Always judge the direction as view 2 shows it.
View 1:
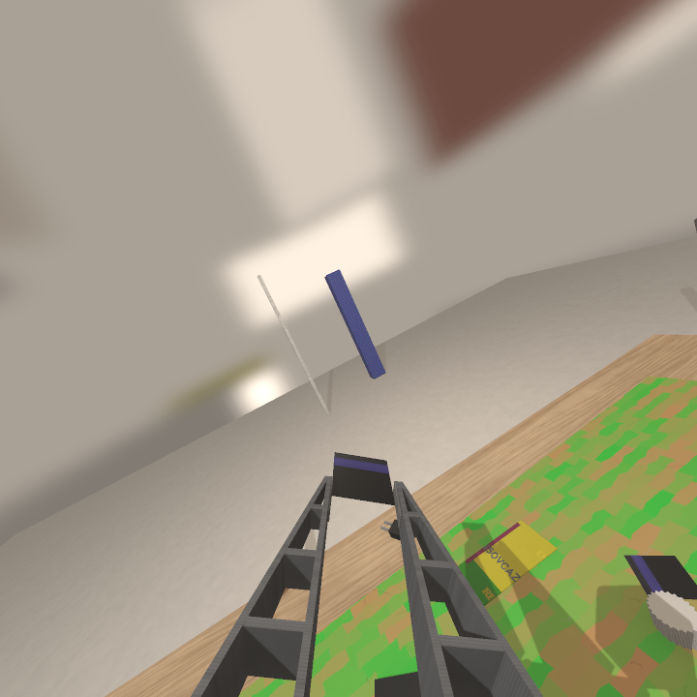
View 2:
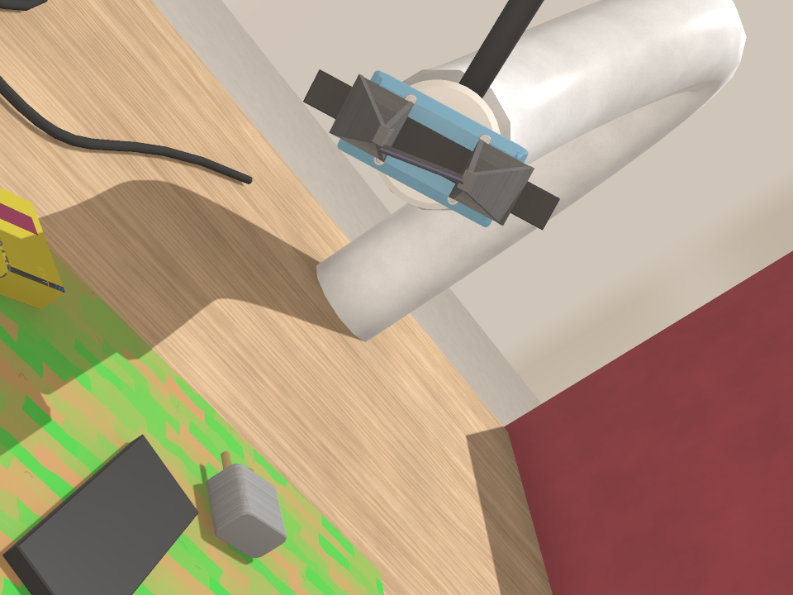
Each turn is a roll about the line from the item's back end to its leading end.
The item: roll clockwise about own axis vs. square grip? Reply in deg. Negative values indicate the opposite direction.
-7
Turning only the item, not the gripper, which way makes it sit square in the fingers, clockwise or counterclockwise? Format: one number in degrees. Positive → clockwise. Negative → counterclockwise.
+7
